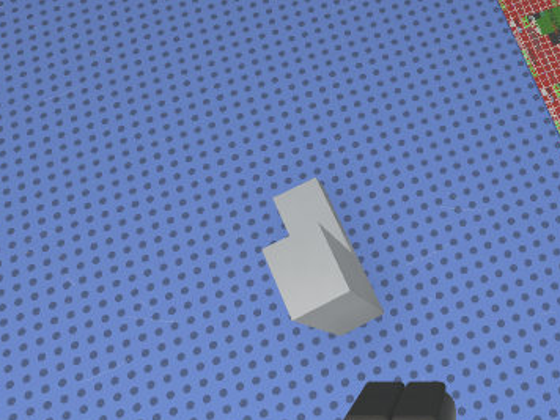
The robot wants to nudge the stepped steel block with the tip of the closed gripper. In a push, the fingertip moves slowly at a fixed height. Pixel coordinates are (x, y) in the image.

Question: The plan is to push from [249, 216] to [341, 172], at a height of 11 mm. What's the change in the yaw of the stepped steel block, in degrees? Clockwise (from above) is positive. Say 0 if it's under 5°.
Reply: 42
